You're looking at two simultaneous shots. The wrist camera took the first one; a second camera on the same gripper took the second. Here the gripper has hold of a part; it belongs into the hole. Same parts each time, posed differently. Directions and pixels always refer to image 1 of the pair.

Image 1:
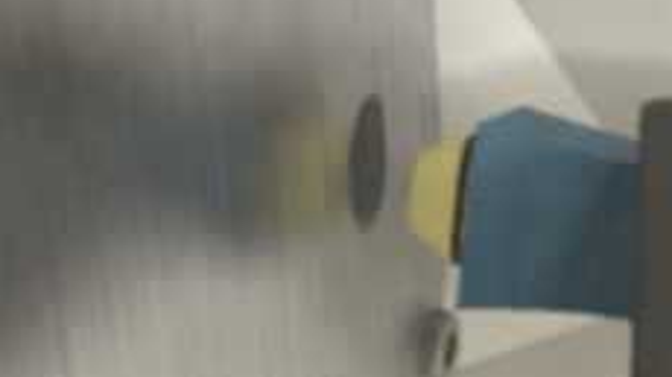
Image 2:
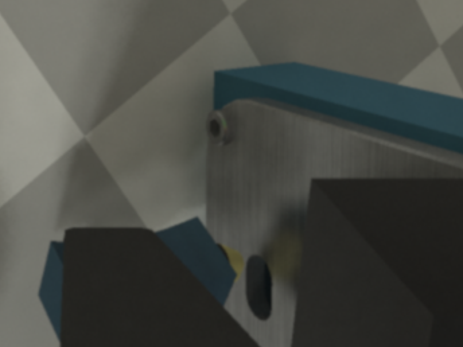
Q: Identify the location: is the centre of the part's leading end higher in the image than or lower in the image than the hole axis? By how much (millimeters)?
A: Lower, 1 mm
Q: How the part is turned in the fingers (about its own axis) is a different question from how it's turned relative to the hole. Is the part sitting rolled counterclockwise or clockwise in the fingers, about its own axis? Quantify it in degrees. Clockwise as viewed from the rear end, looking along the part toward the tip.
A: Clockwise, 20°
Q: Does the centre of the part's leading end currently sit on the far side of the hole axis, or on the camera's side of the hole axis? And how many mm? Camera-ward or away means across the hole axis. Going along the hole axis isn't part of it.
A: Far side, 4 mm
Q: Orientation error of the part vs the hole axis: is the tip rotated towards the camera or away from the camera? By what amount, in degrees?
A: 0°
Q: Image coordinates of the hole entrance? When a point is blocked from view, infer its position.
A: (368, 164)
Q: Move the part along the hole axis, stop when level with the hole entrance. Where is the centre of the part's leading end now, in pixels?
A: (382, 183)

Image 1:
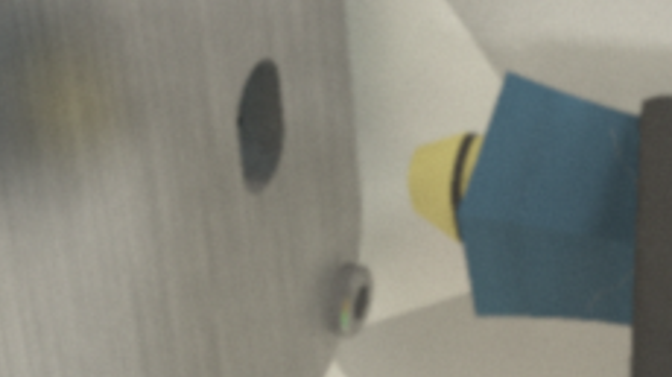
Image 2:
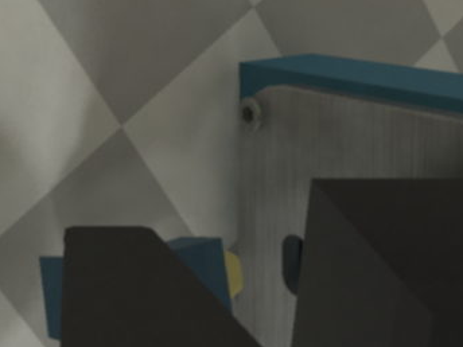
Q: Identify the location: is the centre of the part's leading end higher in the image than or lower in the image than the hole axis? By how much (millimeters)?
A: Lower, 1 mm
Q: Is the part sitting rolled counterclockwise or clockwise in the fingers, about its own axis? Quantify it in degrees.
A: Counterclockwise, 26°
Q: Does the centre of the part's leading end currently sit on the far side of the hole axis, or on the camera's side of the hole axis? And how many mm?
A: Far side, 1 mm
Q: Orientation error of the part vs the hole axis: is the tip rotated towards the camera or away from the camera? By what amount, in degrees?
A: Towards, 4°
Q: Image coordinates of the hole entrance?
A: (261, 126)
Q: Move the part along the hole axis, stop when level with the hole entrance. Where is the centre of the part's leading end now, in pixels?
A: (261, 145)
